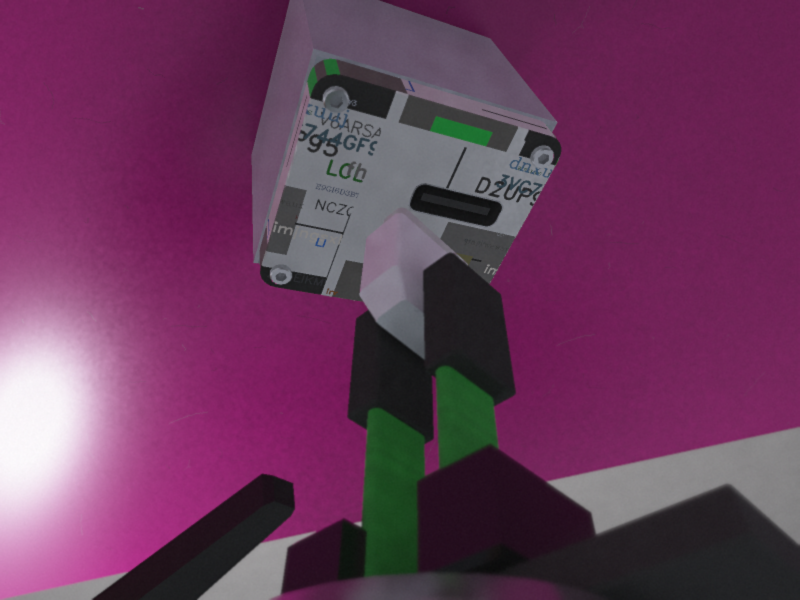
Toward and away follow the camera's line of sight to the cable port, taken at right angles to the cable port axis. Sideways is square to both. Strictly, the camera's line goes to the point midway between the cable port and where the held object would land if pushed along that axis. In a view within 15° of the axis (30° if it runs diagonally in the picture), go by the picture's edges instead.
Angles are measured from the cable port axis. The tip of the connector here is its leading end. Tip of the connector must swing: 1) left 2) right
1

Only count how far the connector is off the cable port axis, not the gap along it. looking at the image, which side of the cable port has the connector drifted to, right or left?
left

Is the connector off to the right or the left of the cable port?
It's off to the left.

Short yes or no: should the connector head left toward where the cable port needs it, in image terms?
No

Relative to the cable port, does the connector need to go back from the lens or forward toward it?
Back from the lens, 5.1 mm.

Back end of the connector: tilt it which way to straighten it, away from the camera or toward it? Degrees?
Away from the camera, 6°

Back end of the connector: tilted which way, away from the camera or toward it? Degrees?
Toward the camera, 6°

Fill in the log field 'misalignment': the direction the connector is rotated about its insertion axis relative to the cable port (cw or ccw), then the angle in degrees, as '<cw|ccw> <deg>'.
cw 25

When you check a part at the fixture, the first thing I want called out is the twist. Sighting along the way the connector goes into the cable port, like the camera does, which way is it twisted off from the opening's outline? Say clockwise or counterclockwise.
clockwise

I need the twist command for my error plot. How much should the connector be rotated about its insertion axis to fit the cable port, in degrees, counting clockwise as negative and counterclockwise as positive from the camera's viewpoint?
25°
